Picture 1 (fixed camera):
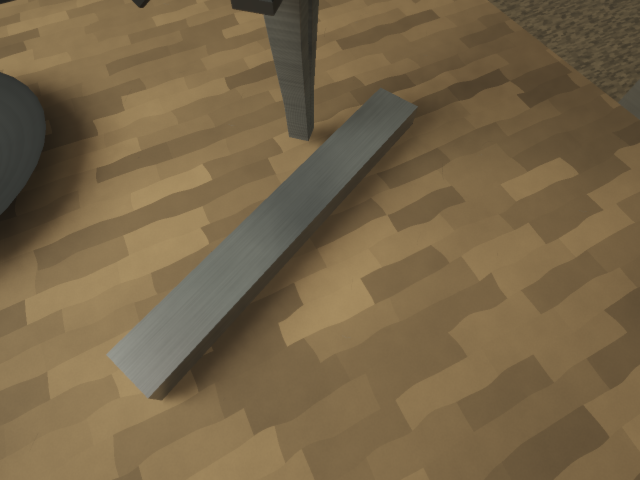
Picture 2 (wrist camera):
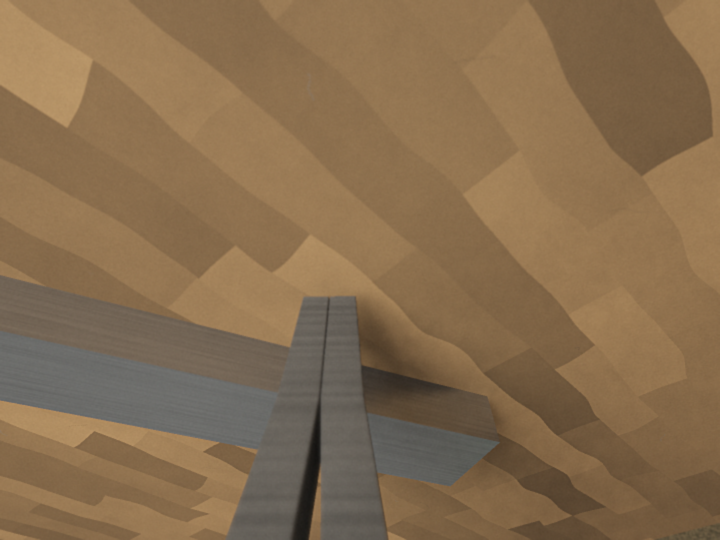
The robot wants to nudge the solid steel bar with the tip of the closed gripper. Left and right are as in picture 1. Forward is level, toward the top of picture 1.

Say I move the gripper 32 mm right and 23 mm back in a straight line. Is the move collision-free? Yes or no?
No
